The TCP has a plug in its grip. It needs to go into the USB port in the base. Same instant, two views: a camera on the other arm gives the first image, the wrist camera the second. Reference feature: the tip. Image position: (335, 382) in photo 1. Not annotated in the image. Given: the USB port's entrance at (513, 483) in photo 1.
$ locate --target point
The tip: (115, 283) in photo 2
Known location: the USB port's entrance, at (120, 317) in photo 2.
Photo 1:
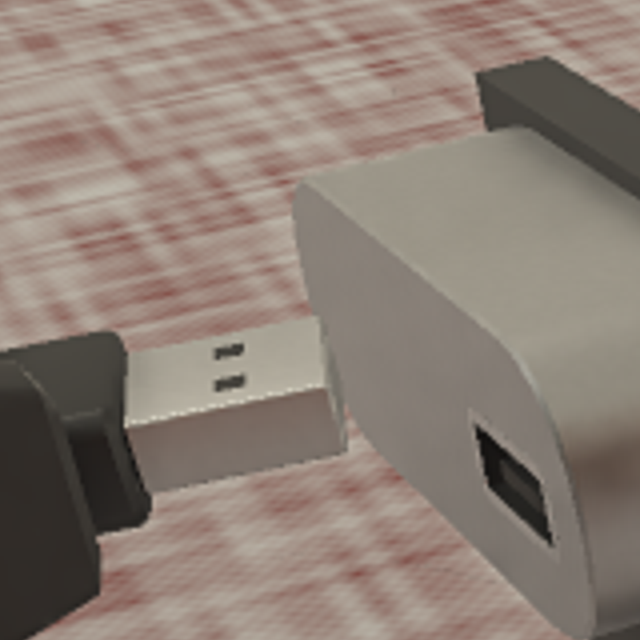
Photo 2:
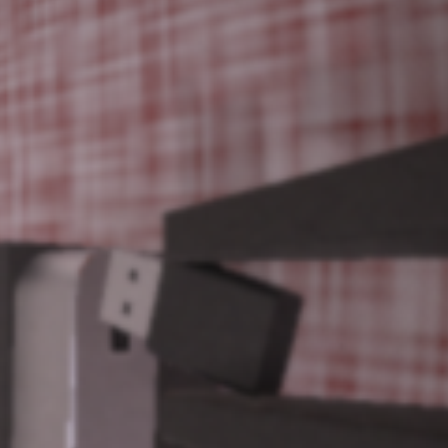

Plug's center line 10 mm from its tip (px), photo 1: (167, 417)
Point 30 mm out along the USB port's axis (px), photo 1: (53, 617)
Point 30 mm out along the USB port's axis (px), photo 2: (251, 319)
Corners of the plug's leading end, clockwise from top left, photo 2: (112, 246), (131, 248), (117, 319), (98, 319)
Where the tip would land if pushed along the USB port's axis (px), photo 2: (71, 285)
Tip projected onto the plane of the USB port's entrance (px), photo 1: (507, 336)
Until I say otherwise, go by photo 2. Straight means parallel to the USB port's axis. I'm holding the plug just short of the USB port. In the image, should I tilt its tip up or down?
Down
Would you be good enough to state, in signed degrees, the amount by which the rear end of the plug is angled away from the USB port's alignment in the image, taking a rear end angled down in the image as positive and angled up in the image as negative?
+16°
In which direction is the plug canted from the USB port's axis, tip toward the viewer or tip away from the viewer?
Toward
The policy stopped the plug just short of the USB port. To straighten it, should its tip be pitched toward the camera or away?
Its tip should be pitched away from the camera.
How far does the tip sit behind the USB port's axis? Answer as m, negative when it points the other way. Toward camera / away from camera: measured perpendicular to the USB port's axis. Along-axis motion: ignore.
-0.0116
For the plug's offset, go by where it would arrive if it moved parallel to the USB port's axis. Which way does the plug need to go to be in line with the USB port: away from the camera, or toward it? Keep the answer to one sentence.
It needs to go away from the camera.
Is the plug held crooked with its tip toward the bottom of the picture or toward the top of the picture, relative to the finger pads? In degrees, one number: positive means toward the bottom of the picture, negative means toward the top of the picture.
-16
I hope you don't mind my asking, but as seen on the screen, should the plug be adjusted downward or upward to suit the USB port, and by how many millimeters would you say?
Downward, 5.8 mm
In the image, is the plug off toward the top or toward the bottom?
Top
